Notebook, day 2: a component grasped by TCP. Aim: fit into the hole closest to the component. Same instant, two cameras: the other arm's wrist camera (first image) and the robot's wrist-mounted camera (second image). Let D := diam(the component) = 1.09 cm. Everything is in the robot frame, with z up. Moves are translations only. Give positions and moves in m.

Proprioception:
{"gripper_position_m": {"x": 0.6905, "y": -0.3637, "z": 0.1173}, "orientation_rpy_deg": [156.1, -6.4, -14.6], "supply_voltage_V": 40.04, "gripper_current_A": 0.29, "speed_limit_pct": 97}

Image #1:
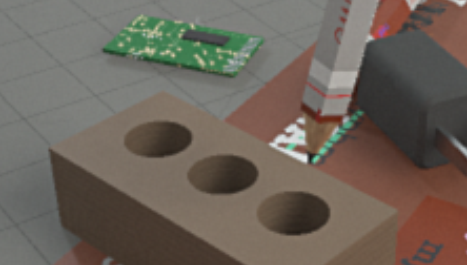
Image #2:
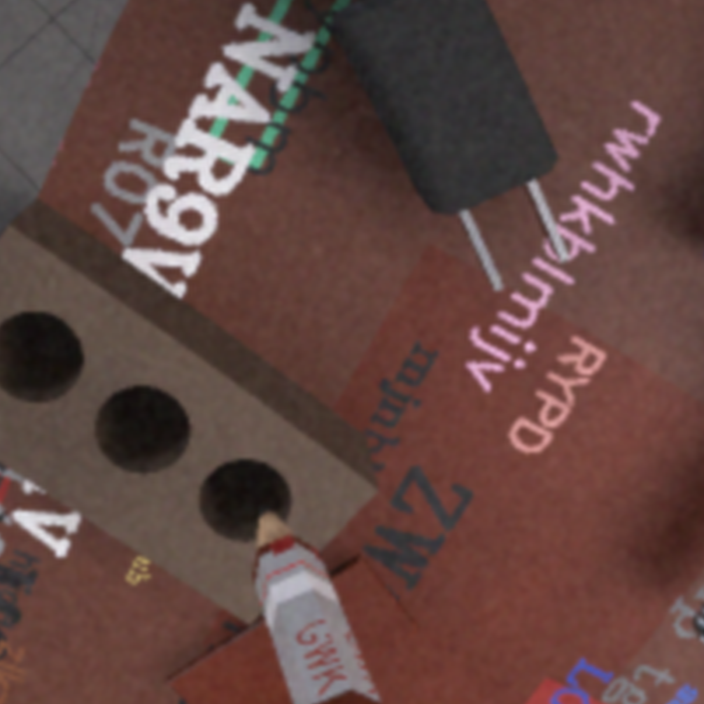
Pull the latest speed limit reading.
97%
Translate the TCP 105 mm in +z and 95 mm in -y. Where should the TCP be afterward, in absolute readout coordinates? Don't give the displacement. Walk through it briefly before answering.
Now at {"x": 0.6905, "y": -0.3637, "z": 0.1173}
Move by {"x": 0.0000, "y": -0.0950, "z": 0.1050}
x: 0.6905 + 0.0000 = 0.6905
y: -0.3637 - 0.0950 = -0.4587
z: 0.1173 + 0.1050 = 0.2223
=> {"x": 0.6905, "y": -0.4587, "z": 0.2223}
